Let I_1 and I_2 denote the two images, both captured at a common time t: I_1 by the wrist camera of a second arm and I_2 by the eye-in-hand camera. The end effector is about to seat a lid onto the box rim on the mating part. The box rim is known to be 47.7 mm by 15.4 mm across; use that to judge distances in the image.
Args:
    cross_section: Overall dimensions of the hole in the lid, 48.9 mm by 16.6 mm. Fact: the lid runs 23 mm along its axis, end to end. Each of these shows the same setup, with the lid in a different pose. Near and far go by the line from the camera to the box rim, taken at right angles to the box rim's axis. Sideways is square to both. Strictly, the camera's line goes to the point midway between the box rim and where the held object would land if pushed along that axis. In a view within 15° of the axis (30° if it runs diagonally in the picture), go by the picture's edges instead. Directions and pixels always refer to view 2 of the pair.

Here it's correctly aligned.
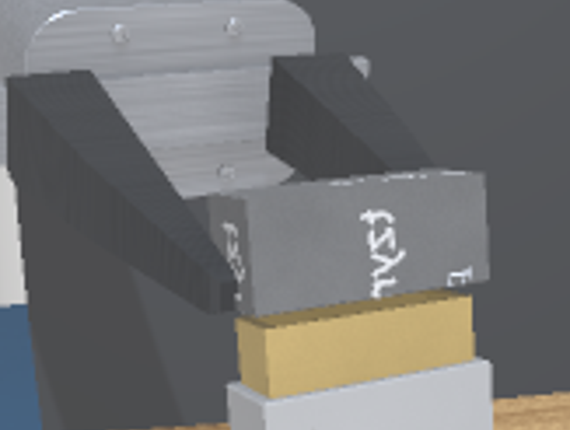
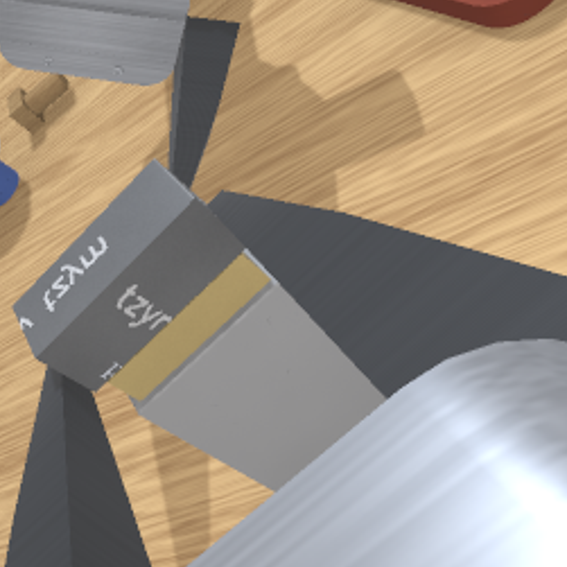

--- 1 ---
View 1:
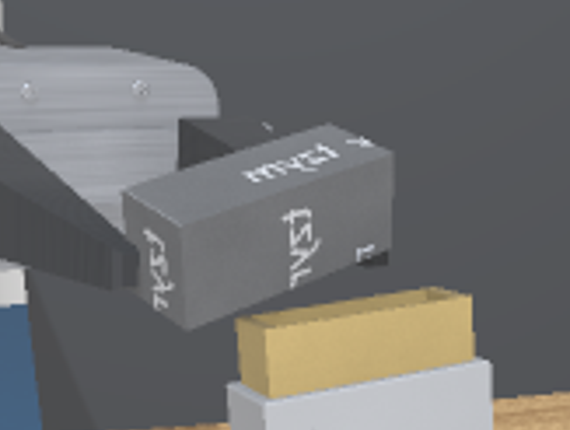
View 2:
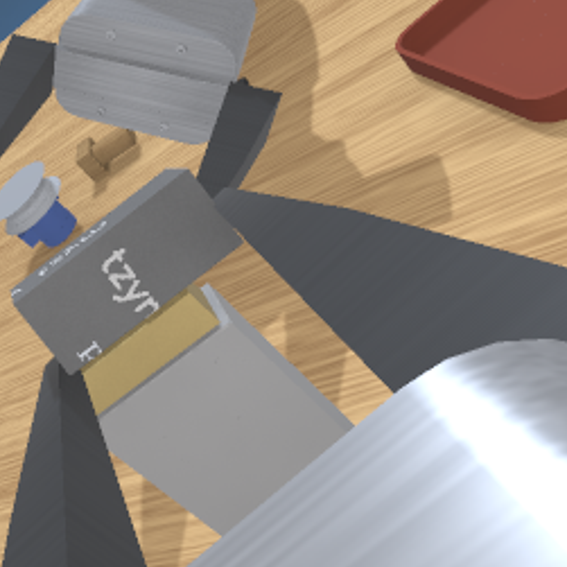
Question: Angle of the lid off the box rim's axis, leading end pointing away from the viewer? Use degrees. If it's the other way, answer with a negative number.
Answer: -17.7
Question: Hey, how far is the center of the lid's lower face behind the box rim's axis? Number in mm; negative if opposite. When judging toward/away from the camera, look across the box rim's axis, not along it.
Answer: -15.4
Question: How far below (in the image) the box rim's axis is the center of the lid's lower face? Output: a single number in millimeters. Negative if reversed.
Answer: -11.4
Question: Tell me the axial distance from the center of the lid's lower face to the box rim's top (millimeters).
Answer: 8.6

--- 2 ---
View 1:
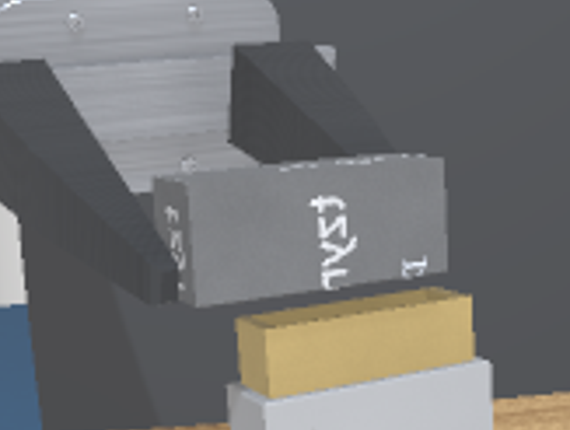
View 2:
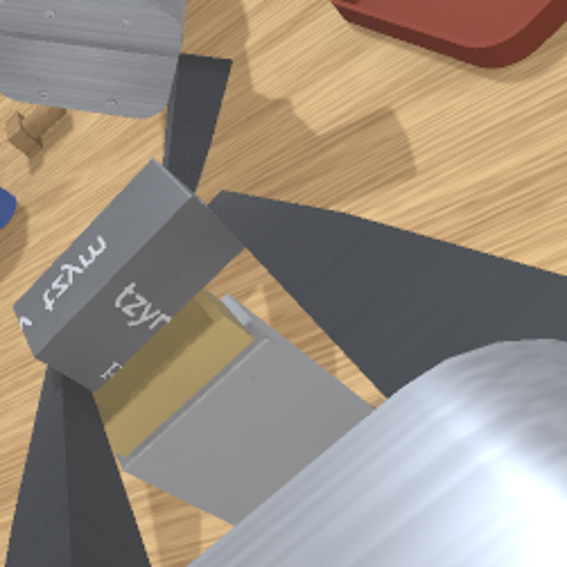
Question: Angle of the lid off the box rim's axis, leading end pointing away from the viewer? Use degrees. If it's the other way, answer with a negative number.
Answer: -1.1
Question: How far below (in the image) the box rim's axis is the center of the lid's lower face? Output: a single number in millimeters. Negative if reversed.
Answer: -15.0
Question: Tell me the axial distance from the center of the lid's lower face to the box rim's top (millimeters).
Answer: 7.9

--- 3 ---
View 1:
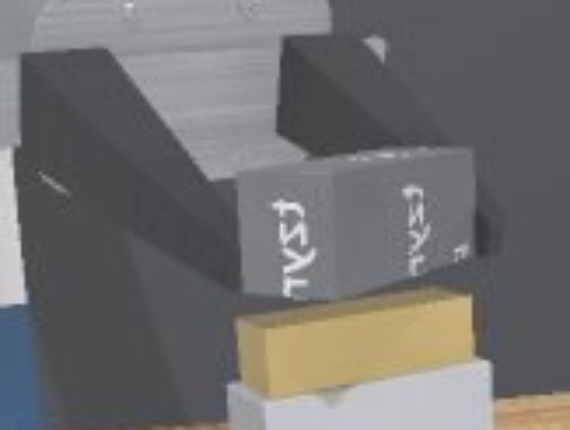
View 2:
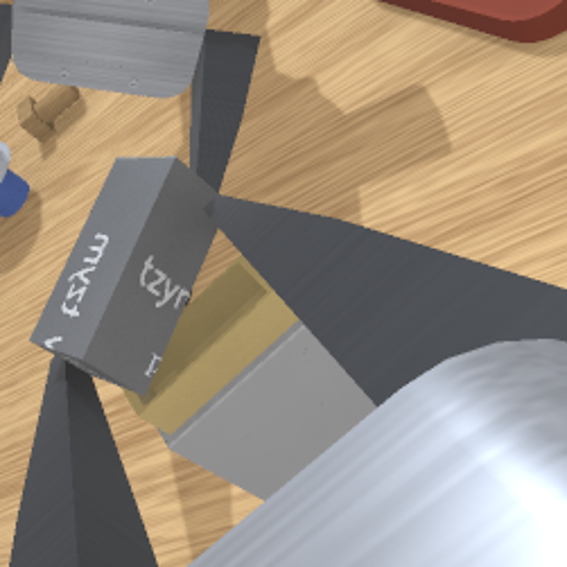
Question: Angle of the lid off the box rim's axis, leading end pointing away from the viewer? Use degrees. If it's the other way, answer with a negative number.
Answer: -1.0
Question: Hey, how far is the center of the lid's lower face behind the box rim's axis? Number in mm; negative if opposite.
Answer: +9.7
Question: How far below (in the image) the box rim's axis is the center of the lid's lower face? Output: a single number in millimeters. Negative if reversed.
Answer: -4.1
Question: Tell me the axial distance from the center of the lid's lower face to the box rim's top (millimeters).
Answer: 8.5

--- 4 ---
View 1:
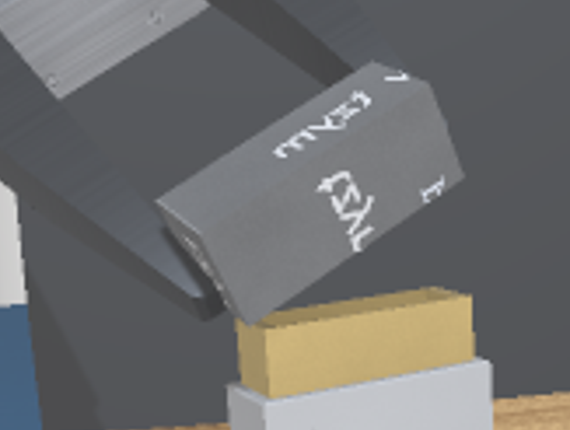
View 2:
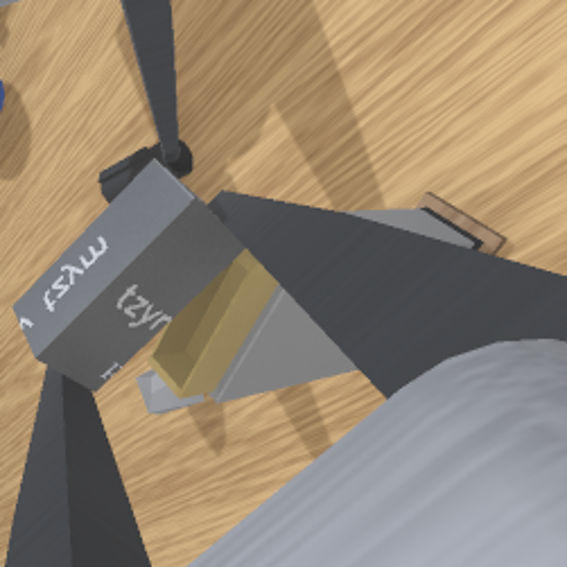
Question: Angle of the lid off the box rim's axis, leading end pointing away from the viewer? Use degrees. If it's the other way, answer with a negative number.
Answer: +9.9
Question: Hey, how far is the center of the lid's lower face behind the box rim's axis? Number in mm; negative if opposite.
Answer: -1.3
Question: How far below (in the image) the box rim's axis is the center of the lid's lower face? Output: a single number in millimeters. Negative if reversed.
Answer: -6.7
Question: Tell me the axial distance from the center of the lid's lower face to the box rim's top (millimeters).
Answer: 16.4

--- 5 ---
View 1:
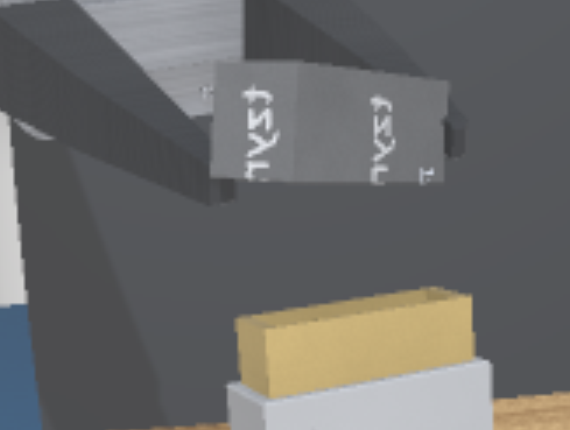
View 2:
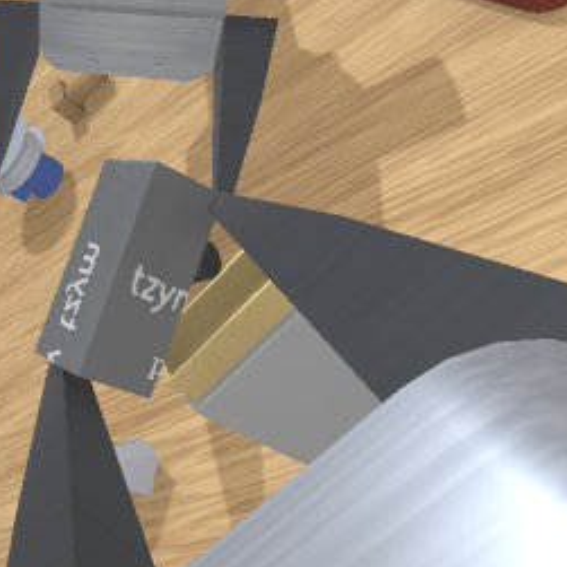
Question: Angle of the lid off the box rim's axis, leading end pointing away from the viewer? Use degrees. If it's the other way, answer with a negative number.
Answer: -2.1
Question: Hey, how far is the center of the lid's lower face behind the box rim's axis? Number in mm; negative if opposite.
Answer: -6.2
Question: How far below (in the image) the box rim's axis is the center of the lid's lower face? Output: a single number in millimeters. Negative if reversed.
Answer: +2.0
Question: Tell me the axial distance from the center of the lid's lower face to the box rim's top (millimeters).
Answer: 26.2
